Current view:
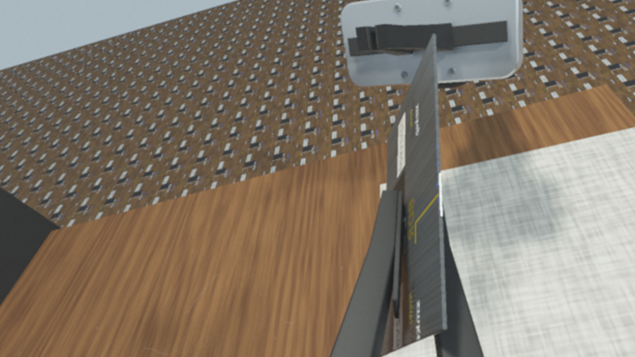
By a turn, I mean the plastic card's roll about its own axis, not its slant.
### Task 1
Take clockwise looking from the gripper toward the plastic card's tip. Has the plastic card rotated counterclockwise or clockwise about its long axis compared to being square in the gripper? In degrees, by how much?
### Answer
Clockwise, 19 deg
